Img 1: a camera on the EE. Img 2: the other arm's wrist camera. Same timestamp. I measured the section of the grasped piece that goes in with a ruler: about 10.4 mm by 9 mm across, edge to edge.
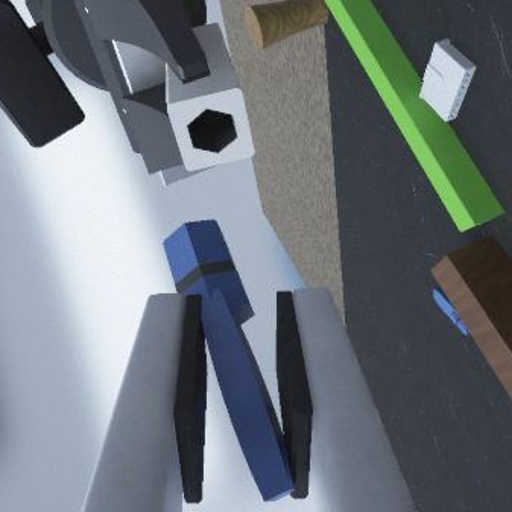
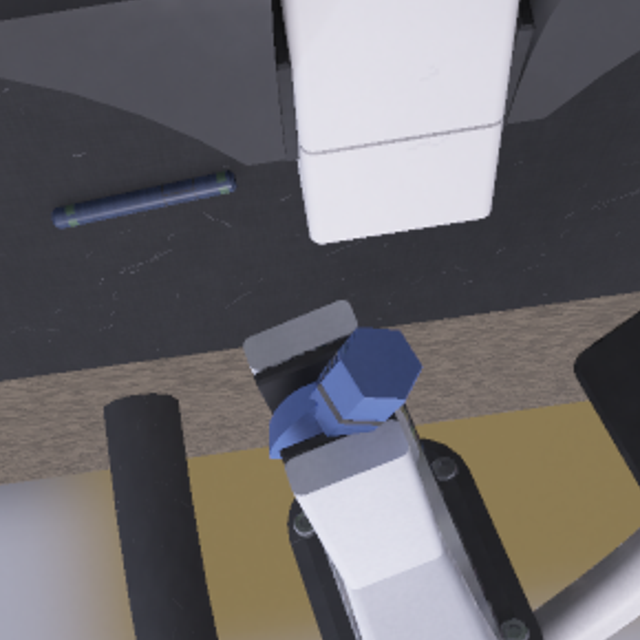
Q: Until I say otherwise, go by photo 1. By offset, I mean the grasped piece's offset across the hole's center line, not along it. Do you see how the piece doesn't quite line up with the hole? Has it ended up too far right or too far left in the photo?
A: It's ended up too far left.
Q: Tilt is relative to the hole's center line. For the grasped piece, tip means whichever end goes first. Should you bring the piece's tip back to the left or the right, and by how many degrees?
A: The right, 11°
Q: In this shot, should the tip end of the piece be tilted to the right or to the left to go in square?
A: It should be tilted to the right.
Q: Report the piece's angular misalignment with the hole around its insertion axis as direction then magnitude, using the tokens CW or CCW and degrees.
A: CCW 5
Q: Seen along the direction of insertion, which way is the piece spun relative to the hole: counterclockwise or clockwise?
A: It's spun counterclockwise.
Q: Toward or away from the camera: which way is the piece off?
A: Away from the camera
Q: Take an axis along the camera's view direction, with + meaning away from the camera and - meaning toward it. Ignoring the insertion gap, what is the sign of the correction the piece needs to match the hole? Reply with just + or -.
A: -
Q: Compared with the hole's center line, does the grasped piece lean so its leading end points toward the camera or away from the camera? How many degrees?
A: toward, 17°
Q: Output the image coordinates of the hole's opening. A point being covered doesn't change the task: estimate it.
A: (212, 131)
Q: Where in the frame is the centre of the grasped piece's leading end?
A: (193, 236)
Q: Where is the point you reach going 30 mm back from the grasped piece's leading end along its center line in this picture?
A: (263, 440)
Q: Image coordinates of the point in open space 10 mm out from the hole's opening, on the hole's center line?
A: (217, 157)
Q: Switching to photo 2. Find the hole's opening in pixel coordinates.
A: (388, 164)
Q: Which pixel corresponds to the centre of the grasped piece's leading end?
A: (382, 363)
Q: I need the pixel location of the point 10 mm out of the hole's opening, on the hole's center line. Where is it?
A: (388, 225)
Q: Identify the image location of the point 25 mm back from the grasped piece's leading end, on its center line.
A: (322, 427)
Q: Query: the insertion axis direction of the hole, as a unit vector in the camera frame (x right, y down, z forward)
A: [-0.07, -0.41, -0.91]
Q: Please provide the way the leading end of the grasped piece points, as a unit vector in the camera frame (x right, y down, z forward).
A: [0.26, -0.28, -0.92]
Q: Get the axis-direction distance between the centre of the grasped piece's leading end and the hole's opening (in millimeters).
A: 27.9 mm
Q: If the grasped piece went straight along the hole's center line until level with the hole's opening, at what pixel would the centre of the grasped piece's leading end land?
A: (380, 221)
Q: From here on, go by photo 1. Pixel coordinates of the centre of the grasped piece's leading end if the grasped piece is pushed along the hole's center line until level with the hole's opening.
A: (185, 145)
